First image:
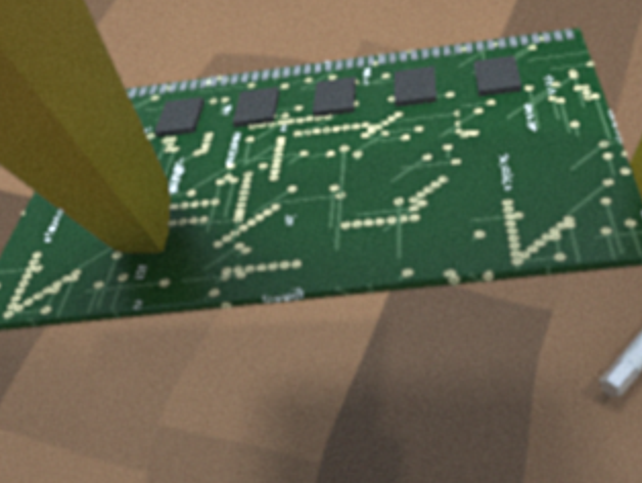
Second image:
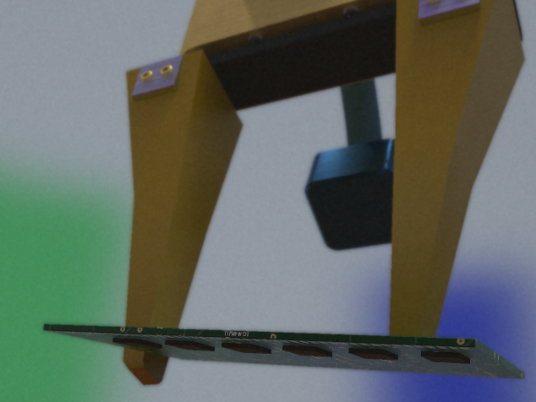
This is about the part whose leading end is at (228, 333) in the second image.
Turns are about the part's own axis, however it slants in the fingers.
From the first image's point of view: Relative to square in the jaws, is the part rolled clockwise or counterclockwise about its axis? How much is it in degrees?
7 deg counterclockwise
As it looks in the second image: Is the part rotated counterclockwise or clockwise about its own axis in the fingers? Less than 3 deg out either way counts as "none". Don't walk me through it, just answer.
Clockwise
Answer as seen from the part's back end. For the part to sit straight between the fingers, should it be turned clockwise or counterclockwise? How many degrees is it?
7 deg clockwise
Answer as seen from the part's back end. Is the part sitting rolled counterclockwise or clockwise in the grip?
Counterclockwise
